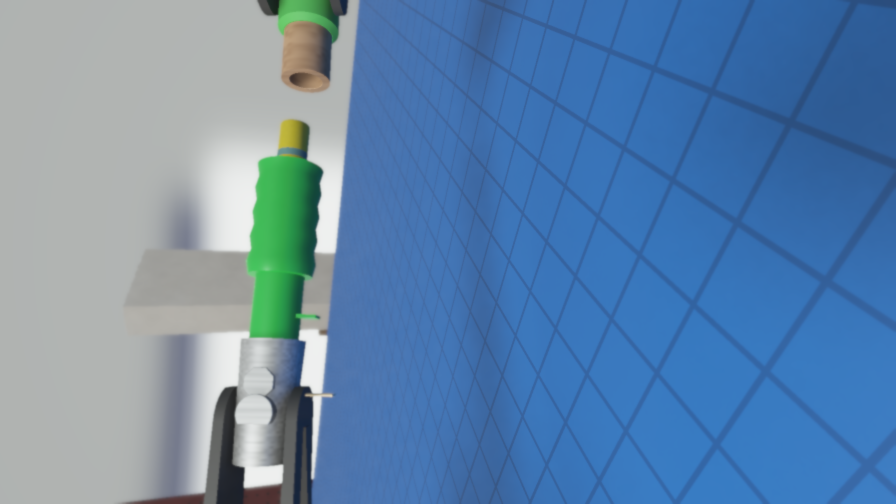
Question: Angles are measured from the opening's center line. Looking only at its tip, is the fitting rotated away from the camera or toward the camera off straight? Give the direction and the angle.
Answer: Away from the camera, 2°
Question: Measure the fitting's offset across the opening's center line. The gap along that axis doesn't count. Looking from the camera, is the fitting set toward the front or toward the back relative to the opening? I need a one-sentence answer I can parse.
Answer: It is set toward the back.
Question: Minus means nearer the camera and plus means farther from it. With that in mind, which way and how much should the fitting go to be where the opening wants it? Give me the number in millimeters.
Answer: -3 mm
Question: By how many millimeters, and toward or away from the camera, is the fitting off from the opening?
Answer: 3 mm away from the camera.
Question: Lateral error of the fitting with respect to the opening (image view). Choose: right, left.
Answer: Left
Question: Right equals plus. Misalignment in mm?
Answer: -2 mm
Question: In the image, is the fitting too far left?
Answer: Yes
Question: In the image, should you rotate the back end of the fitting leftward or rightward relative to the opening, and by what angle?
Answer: Rightward, 2°
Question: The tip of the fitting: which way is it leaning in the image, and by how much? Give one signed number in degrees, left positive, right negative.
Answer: -2°
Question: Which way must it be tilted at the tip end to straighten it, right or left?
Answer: left
